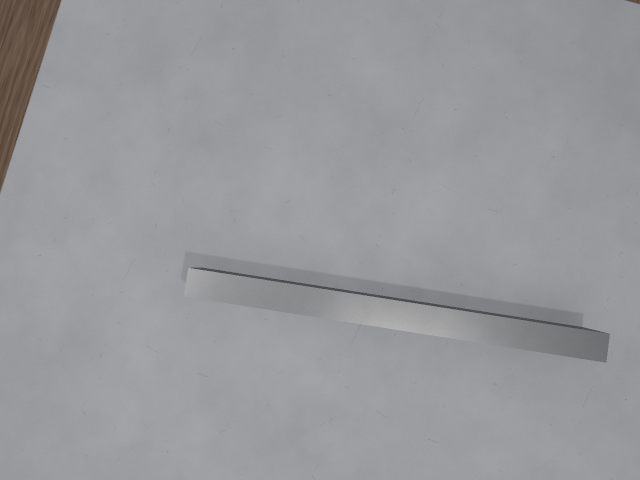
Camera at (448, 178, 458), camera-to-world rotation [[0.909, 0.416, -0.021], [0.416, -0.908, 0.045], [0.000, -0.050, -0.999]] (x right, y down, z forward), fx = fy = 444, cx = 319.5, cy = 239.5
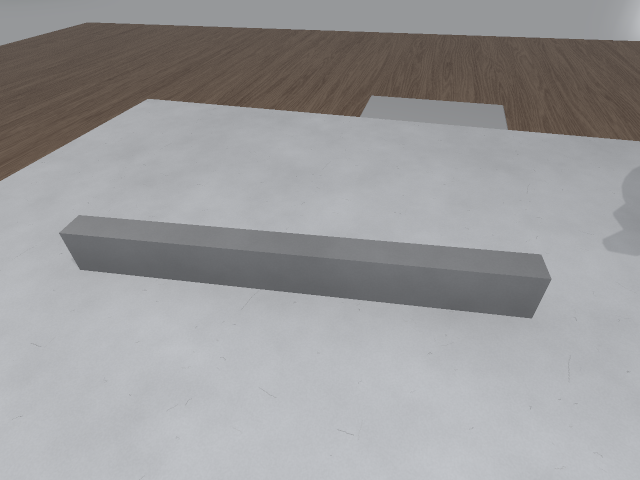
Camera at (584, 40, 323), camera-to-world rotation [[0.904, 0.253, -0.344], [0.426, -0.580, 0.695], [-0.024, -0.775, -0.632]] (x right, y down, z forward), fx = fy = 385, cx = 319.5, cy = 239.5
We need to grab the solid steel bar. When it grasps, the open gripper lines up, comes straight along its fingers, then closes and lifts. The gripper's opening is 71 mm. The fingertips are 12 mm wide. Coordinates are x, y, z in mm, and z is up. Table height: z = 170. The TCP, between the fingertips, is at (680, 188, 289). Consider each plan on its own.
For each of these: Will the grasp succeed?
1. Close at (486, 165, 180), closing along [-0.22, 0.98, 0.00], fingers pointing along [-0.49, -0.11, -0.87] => Yes
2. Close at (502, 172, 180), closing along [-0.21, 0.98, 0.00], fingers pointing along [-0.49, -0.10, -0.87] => Yes
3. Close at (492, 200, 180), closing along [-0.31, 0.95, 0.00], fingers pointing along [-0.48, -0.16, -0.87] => No
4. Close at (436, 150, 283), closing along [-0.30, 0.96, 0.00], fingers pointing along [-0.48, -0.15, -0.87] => No
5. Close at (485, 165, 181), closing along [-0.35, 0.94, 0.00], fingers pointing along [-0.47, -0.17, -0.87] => Yes
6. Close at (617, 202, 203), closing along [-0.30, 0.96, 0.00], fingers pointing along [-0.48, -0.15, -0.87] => No
